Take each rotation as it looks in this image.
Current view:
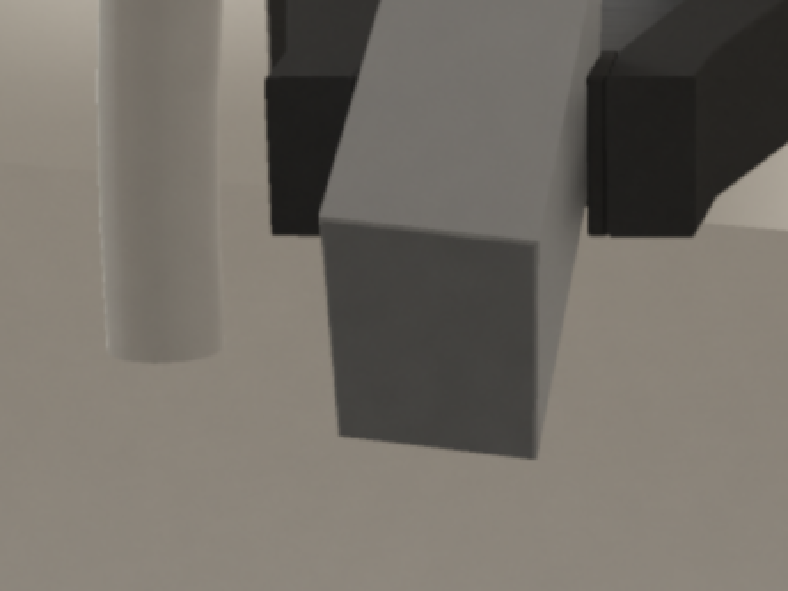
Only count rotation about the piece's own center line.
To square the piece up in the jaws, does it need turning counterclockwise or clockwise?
Counterclockwise
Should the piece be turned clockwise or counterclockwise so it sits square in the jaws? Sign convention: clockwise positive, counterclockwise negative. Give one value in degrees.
-4
